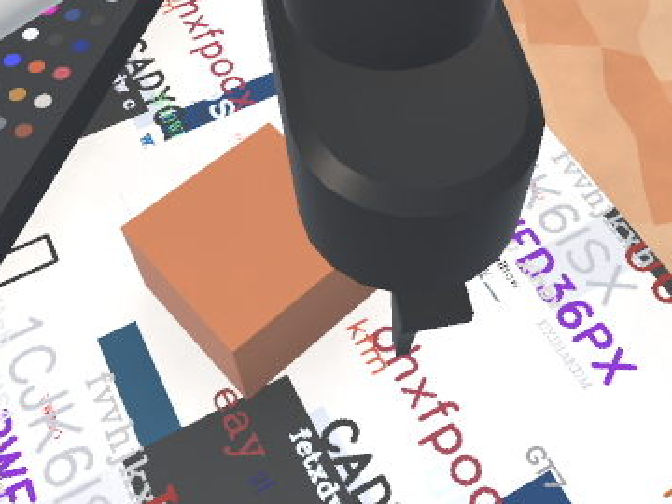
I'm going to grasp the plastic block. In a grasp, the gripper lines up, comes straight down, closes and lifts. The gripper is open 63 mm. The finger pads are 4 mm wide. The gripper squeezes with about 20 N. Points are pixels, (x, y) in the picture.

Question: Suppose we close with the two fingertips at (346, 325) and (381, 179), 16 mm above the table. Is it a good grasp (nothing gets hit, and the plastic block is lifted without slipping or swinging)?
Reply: No.
